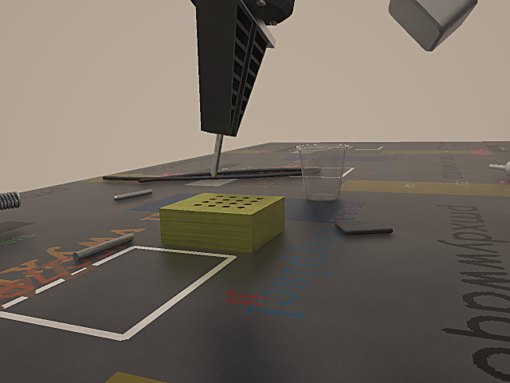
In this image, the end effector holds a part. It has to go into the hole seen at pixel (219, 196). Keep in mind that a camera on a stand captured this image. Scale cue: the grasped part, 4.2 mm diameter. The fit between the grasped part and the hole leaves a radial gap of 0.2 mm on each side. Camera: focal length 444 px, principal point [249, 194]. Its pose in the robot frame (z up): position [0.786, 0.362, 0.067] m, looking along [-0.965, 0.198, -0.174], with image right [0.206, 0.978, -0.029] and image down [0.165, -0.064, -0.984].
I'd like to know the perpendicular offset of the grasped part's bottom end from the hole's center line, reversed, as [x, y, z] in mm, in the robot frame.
[6.5, 2.5, 0.0]
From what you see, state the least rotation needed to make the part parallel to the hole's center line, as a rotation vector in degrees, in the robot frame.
[12, 3, 0]
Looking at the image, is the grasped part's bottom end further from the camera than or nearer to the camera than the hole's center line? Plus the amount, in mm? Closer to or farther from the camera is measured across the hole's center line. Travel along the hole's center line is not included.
Can't tell exactly from this view: somewhere between 3.0 mm further and 18.0 mm further. I'd look again from closer, or from another side.
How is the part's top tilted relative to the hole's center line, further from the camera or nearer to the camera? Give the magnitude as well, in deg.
Hard to tell from this view: probably between 3.0 degrees nearer and 27.0 degrees further. I'd look again from closer, or from another side.
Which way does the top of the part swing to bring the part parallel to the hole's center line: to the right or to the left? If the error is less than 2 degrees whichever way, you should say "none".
left
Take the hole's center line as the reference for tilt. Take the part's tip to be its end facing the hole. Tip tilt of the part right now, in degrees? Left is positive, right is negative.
+11.5°
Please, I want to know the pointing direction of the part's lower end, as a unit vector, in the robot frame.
[0.05, -0.21, -0.98]
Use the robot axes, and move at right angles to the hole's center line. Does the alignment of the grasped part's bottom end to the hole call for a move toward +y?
yes
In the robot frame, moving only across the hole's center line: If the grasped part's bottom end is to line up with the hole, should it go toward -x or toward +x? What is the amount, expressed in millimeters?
Hard to tell from this view: somewhere between 3.0 mm +x and 15.0 mm +x. A closer look or another angle would help.
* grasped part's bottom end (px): [213, 176]
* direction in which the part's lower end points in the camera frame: [-0.16, 0.98, 0.08]
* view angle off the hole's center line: 79.8 degrees
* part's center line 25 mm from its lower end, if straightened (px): [211, 135]
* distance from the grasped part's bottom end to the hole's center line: 7.0 mm
